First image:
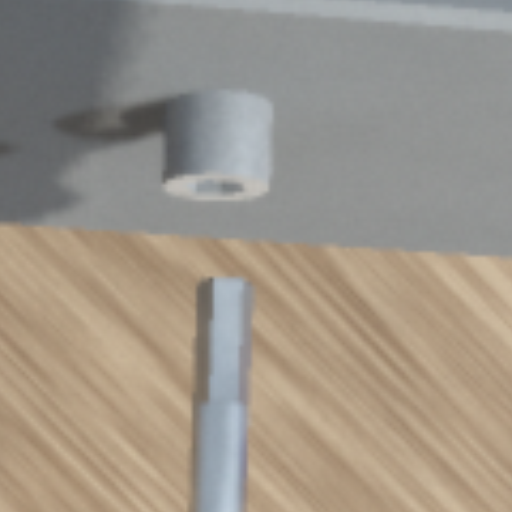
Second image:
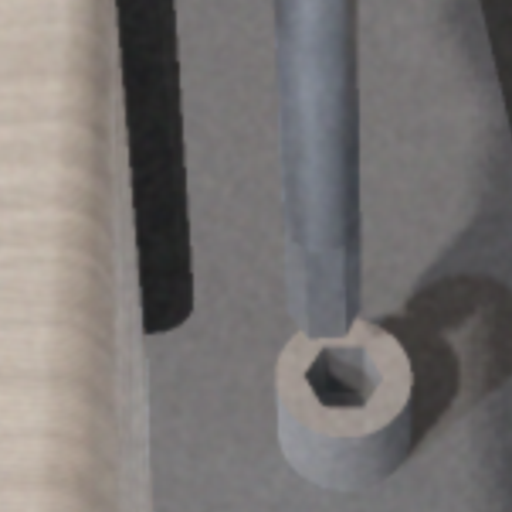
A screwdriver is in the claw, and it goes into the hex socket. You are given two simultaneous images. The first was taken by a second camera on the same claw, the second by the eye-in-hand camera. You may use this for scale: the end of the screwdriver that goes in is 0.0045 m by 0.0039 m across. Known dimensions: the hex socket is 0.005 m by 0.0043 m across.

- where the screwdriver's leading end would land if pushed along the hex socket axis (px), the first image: [229, 188]
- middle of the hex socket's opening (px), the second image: [343, 376]
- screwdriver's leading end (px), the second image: [324, 312]
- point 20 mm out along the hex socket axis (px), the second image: [339, 192]
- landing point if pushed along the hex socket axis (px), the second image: [326, 377]
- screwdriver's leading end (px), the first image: [225, 281]
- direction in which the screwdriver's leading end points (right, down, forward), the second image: [0.08, 0.71, 0.70]
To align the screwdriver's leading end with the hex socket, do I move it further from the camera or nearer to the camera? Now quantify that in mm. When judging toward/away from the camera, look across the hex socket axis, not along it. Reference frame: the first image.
nearer, 0.1 mm
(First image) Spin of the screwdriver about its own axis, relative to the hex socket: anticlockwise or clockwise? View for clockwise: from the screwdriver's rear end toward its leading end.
anticlockwise
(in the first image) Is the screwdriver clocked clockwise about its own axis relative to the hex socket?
no
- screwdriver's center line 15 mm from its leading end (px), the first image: [218, 468]
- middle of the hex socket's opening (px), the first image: [215, 187]
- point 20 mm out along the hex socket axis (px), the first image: [206, 438]
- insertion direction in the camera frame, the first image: [0.04, -1.00, -0.02]
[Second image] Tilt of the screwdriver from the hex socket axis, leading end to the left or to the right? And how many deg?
0°
